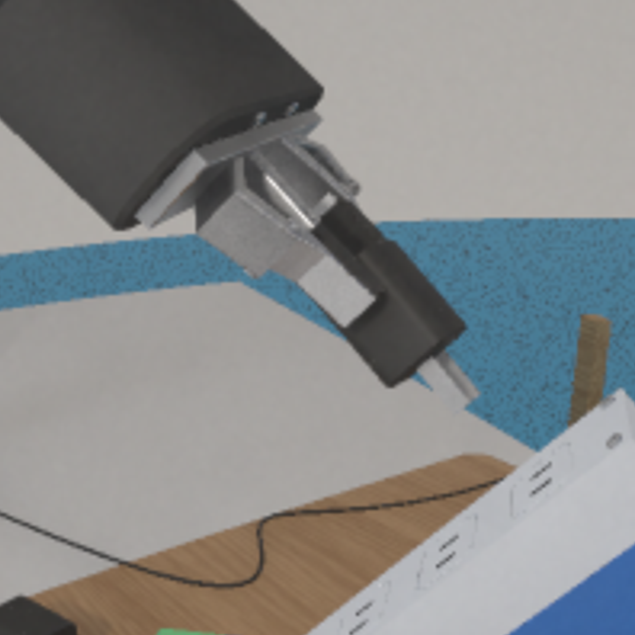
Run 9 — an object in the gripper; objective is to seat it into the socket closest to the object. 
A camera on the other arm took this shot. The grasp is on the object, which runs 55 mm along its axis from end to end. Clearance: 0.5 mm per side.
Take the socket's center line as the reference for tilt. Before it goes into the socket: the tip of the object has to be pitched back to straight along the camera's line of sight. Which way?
Away from the lens
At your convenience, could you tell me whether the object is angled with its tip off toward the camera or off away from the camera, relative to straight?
Toward
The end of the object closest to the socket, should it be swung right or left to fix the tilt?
It should be swung right.
